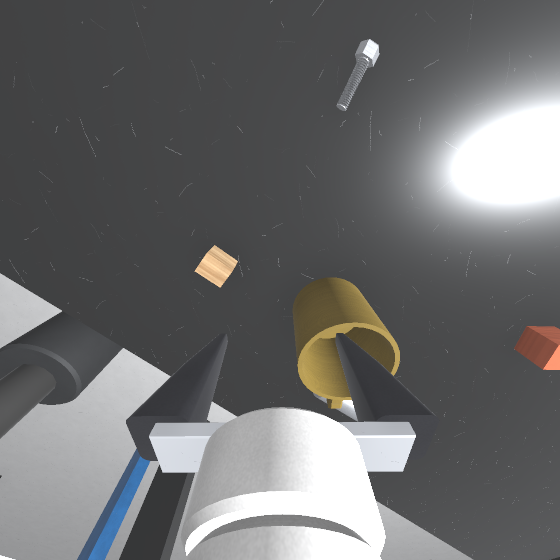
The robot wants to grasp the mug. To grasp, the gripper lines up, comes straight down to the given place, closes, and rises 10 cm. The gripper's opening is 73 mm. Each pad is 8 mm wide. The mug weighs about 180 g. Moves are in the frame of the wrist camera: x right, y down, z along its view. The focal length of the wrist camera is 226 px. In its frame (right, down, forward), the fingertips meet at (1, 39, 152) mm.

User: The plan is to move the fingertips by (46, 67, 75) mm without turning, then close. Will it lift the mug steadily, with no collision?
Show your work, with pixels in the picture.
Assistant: Open fingertips: (290, 385) and (362, 385)
Their height above the table: 37 mm
Way in: clear.
The fingers overlap it by 28 mm from their tips.
Width at the pads: 11 mm
Once gripped, the pads press on it head-on.
Weight: about 180 g
Center of mass: (334, 334), 58 mm horizontally from the middle of where it's gripped
The pads can hold that.
Answer: Yes.
